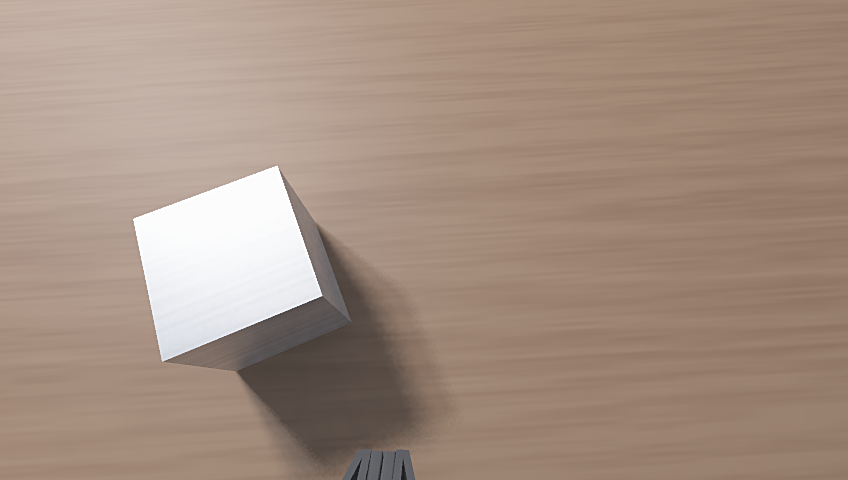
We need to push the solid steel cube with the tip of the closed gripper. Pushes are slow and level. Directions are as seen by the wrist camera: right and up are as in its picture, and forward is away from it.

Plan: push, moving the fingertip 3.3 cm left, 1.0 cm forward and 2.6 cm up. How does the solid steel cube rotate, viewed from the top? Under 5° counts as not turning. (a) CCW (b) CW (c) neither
b

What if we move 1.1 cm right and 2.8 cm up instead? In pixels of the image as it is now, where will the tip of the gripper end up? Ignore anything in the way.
(440, 328)
